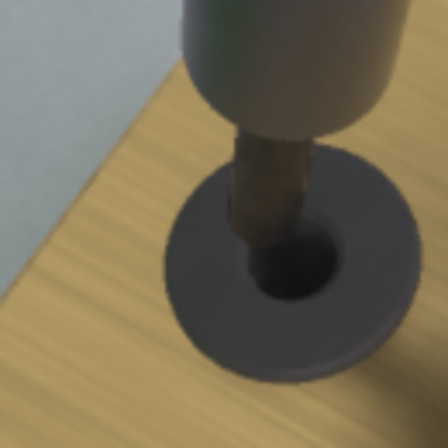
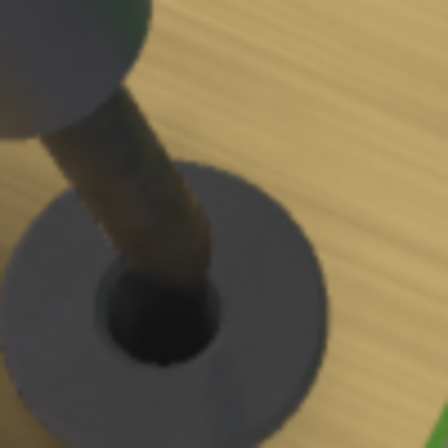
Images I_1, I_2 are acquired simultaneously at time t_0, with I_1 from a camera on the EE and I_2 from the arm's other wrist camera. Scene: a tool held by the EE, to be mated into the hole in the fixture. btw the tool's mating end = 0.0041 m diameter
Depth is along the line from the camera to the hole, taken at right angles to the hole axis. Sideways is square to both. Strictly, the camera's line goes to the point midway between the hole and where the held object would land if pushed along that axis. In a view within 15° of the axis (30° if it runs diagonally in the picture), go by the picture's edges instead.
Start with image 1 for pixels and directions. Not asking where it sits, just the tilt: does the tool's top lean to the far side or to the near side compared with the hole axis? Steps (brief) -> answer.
Leading end at (258, 249)
30 mm back along its center line: (291, 34)
If it were straight, that would be at (143, 16)
The difference has a component of 67.5 px to the near side
At about 18.46 px/mm, that's 67.5 / 18.46 = 3.7 mm
Its top leans asin(3.7 / 30) = 7° that way, so its leading end points to the far side
So: near side

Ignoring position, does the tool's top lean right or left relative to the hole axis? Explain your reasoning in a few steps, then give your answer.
Leading end at (258, 249)
30 mm back along its center line: (291, 34)
If it were straight, that would be at (143, 16)
The difference has a component of 125.6 px right
At about 21.11 px/mm, that's 125.6 / 21.11 = 5.9 mm
Its top leans asin(5.9 / 30) = 11° that way, so its leading end points left
So: right
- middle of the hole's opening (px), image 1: (290, 255)
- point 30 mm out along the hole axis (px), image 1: (183, 26)
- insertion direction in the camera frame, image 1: [-0.02, 0.37, 0.93]
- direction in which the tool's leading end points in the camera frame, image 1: [-0.25, 0.34, 0.91]
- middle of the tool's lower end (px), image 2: (199, 292)
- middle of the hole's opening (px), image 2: (163, 307)
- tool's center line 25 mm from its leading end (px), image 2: (48, 60)
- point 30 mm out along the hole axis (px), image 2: (155, 14)
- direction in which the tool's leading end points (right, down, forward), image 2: [0.22, 0.36, 0.91]
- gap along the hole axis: 1.3 mm
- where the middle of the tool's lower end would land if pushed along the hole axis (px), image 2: (199, 302)
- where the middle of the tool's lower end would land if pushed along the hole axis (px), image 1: (262, 257)

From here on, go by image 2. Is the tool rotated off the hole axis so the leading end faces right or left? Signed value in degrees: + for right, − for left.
13
